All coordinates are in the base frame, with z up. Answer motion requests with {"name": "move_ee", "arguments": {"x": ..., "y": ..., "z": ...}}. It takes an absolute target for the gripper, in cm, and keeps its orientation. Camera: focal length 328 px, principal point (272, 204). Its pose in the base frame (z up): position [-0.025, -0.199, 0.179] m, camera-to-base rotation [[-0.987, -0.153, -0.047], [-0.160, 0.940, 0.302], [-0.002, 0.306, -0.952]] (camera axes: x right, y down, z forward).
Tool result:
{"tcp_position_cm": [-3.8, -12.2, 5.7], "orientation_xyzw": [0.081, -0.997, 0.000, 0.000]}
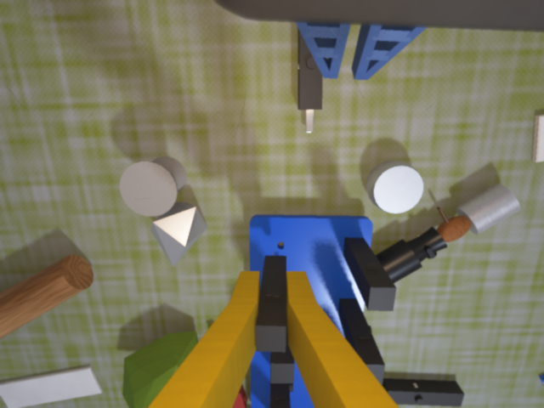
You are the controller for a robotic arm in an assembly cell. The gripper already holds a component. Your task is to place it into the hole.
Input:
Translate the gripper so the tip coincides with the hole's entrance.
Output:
{"name": "move_ee", "arguments": {"x": -4.1, "y": -12.3, "z": 4.6}}
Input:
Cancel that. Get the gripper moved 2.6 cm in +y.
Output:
{"name": "move_ee", "arguments": {"x": -3.8, "y": -9.6, "z": 5.7}}
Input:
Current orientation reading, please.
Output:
[0.081, -0.997, 0.000, 0.000]
